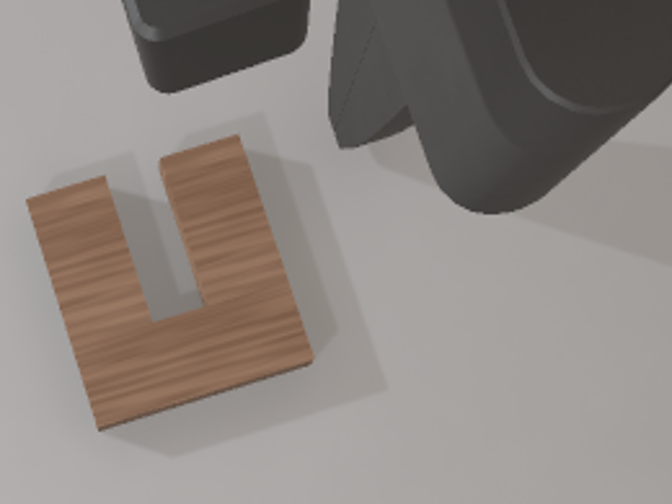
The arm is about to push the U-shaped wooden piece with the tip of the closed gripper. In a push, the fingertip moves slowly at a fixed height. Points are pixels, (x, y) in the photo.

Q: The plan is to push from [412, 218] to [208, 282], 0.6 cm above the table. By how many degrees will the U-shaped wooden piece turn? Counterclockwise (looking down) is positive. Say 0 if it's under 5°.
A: 0
